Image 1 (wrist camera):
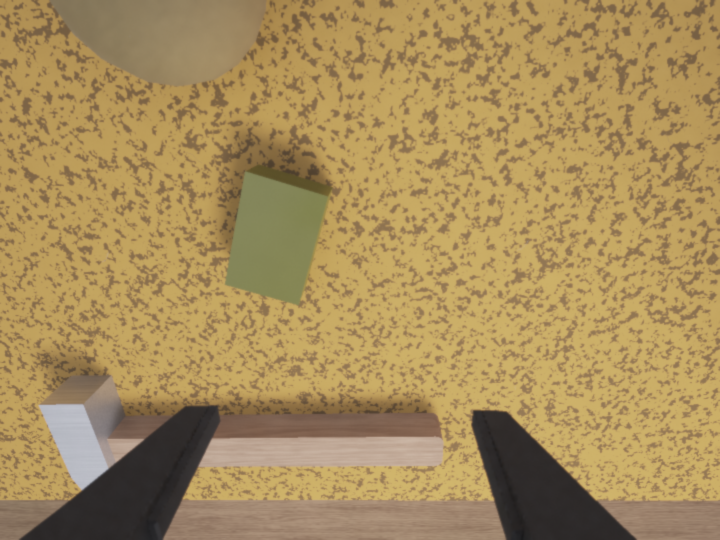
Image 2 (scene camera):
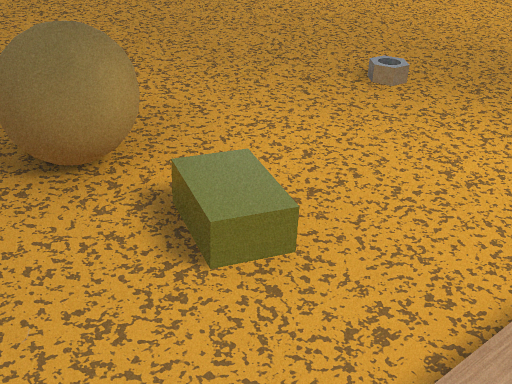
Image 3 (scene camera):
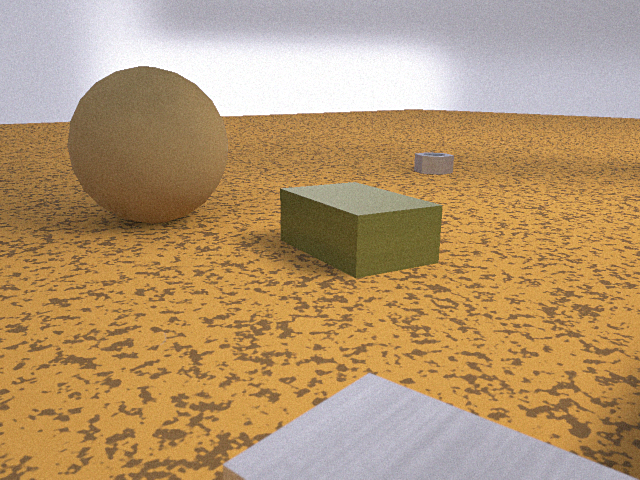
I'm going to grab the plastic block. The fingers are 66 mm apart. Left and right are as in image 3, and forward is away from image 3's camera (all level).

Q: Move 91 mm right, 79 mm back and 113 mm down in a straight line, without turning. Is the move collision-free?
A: No.
